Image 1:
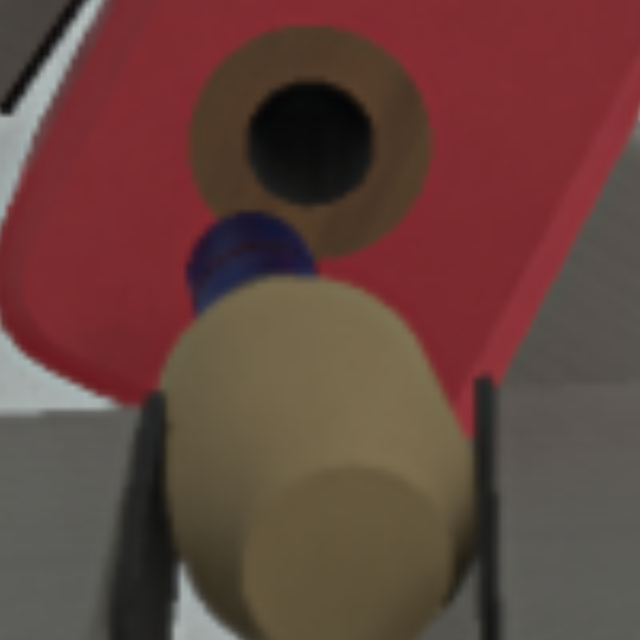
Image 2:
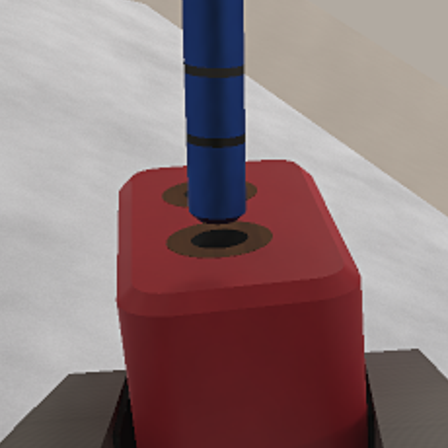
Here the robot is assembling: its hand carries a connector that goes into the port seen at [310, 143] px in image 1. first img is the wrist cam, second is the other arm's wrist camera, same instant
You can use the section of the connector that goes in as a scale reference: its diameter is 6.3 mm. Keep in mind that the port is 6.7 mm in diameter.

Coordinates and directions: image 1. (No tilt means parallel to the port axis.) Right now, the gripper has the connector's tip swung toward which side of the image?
Left
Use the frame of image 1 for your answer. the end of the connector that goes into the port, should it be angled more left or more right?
right
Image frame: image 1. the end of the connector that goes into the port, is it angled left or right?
left
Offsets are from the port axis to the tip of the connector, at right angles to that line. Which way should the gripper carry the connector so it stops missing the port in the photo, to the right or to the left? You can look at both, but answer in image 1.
It should carry it to the right.
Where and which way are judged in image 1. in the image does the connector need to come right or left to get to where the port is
right
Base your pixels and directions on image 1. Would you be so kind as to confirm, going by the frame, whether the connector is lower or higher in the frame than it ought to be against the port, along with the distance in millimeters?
Lower, 5.6 mm
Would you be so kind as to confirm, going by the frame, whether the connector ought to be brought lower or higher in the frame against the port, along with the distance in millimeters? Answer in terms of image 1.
Higher, 5.6 mm
